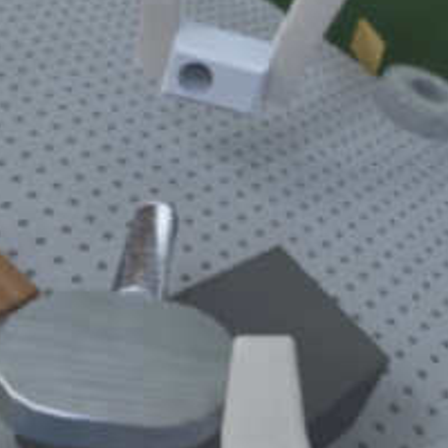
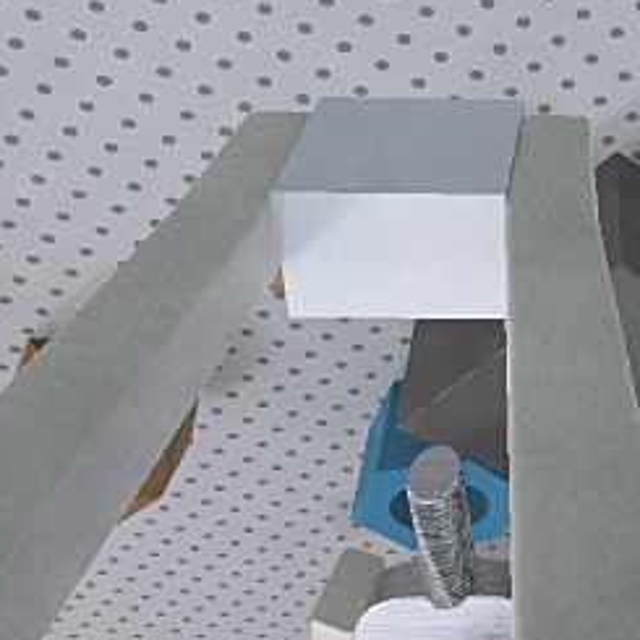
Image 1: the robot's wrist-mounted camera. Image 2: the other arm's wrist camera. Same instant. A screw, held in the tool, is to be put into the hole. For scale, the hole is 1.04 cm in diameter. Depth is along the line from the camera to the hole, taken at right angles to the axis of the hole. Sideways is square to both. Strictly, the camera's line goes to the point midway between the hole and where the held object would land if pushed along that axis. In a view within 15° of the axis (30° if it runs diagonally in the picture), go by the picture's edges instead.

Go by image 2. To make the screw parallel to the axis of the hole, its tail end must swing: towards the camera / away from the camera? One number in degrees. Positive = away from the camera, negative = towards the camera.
2
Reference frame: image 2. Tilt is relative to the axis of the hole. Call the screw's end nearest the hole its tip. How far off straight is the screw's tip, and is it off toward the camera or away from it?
2°, away from the camera
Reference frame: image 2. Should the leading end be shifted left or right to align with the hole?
Left
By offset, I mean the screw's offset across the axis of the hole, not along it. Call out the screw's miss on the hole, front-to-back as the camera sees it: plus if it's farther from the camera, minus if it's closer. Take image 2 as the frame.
+8 mm
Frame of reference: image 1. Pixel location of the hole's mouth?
x=195, y=78
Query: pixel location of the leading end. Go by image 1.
x=156, y=219
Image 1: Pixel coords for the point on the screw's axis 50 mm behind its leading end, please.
x=111, y=398
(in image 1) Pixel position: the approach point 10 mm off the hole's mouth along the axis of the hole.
x=190, y=91
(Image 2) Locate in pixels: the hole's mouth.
x=379, y=271
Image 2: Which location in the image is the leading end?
x=434, y=471
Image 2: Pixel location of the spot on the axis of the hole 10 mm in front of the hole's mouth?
x=385, y=322
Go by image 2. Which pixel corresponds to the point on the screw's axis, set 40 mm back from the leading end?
x=456, y=614
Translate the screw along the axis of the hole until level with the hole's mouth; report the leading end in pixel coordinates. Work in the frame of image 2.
x=412, y=218
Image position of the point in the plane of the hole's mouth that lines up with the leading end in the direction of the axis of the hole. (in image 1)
x=195, y=108
